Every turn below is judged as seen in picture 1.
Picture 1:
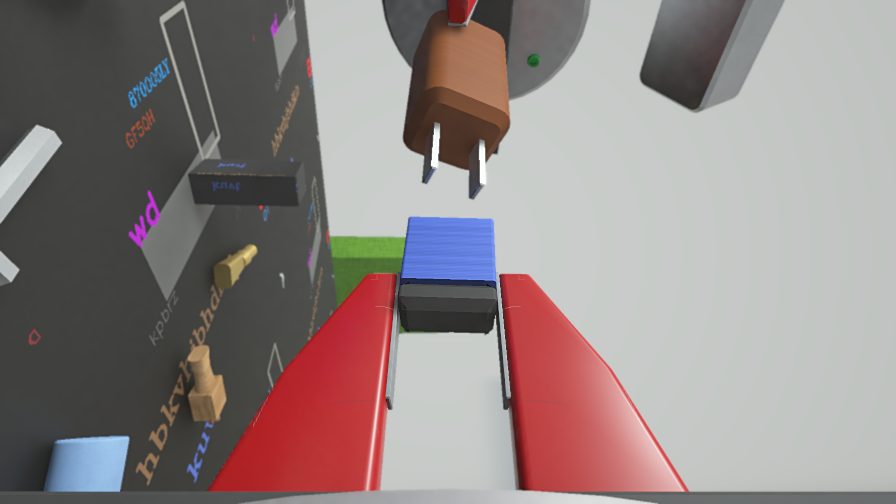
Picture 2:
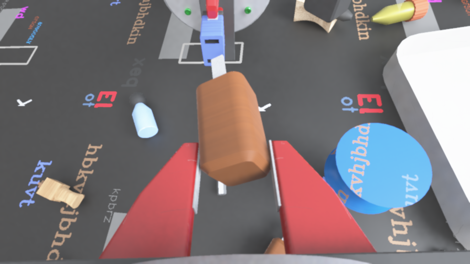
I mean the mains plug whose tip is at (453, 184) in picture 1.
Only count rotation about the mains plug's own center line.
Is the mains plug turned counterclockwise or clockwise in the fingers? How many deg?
Clockwise, 24°
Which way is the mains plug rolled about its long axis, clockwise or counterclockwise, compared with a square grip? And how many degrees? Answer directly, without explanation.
Clockwise, 24°
